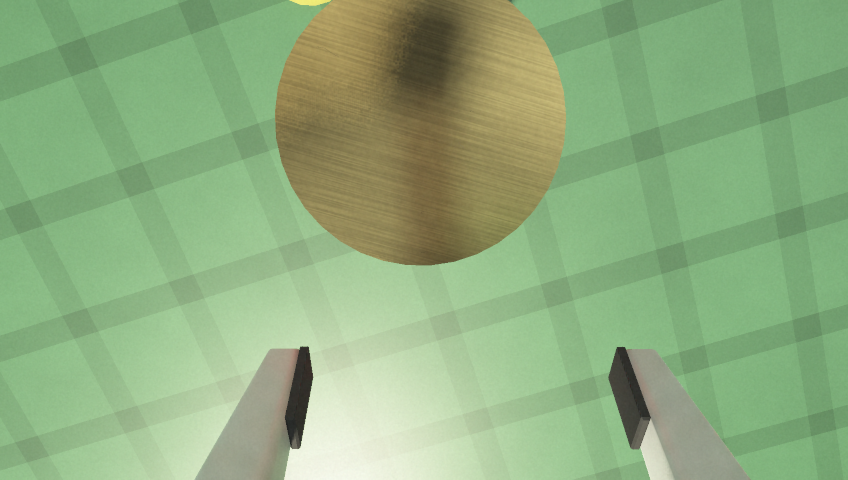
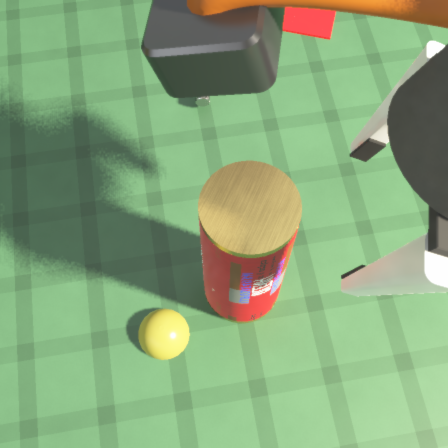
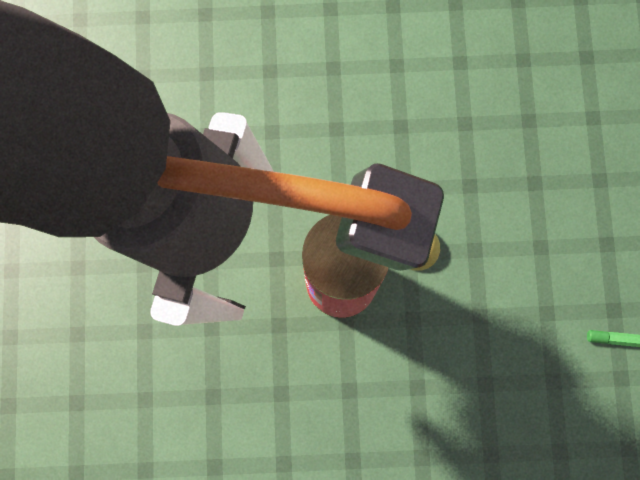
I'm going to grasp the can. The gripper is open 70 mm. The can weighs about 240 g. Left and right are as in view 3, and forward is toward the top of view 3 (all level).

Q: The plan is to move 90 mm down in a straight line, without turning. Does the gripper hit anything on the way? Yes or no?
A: No
